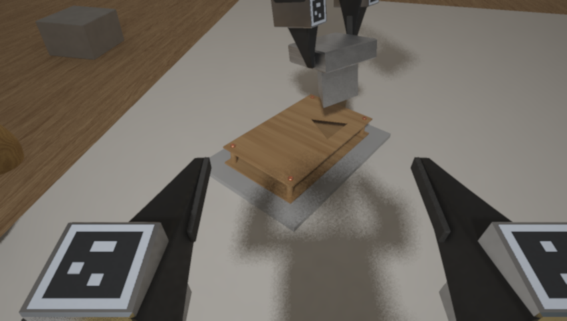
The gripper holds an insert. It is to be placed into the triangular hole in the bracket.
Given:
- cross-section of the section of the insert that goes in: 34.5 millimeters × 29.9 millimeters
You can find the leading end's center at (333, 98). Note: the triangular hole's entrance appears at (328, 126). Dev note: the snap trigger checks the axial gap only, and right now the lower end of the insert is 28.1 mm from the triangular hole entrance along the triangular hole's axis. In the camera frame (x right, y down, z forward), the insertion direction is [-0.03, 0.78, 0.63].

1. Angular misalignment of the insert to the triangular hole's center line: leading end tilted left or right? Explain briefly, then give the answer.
Leading end at (333, 98)
30 mm back along its center line: (331, 61)
If it were straight, that would be at (338, 62)
The difference has a component of 6.9 px left
At about 1.33 px/mm, that's 6.9 / 1.33 = 5.2 mm
Its back end leans asin(5.2 / 30) = 10° that way, so its leading end points right
Final answer: Right
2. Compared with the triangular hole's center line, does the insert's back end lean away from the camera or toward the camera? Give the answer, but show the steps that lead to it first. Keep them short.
If it were straight, the insert would be seen about 62° from end-on
It's seen about 69° from end-on
Its back end leans 69 - 62 = 7° away from the camera, so its leading end points toward the camera
Final answer: Away
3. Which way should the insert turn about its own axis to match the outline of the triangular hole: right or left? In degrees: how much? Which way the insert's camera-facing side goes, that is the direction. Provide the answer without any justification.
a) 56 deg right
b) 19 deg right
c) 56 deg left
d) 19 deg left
b
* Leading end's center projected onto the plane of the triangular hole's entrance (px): (329, 127)
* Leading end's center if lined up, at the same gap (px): (333, 97)
